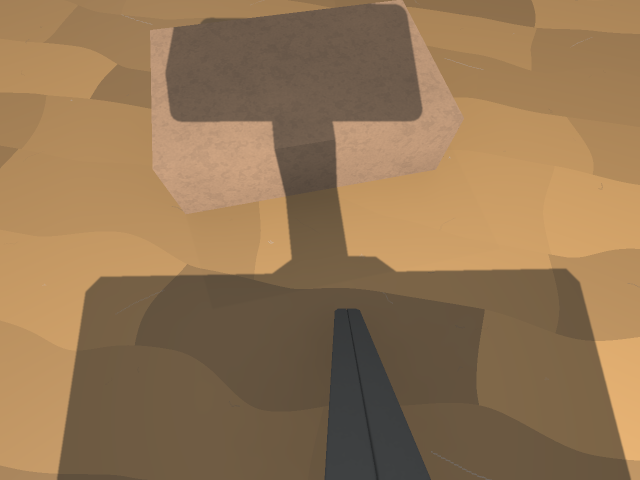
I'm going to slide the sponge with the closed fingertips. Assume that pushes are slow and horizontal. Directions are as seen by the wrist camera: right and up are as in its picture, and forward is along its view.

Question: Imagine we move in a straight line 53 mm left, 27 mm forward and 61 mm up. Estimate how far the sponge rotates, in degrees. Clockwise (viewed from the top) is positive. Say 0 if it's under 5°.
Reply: 26

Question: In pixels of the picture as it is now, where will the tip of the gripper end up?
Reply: (202, 138)

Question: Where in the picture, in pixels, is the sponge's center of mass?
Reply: (298, 102)
